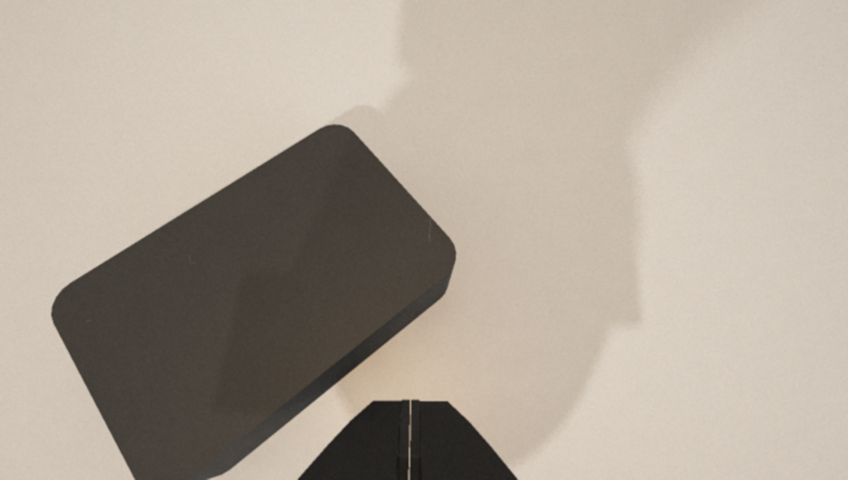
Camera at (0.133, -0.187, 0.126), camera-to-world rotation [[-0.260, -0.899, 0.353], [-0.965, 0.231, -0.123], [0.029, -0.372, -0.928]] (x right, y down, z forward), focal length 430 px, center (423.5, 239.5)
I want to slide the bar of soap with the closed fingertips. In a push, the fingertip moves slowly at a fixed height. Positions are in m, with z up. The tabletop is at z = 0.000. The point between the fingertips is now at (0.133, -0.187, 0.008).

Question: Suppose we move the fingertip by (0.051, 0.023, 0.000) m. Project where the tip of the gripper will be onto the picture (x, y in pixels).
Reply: (291, 249)

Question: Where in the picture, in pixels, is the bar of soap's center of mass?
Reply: (276, 291)

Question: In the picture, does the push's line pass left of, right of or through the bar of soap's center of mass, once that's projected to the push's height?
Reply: Right of it

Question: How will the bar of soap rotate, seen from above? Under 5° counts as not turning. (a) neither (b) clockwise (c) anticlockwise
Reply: c
